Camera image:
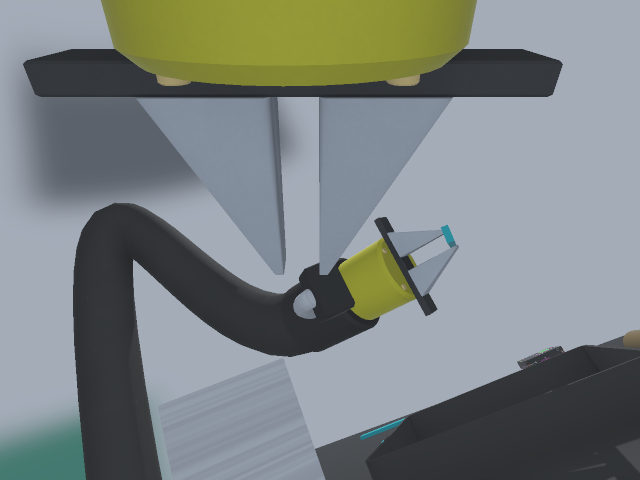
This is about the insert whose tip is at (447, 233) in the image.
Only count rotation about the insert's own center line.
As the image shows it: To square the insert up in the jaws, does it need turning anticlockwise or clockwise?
Anticlockwise
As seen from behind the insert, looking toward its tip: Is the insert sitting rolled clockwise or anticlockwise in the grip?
Anticlockwise
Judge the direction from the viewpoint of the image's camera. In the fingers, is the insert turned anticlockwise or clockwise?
Clockwise
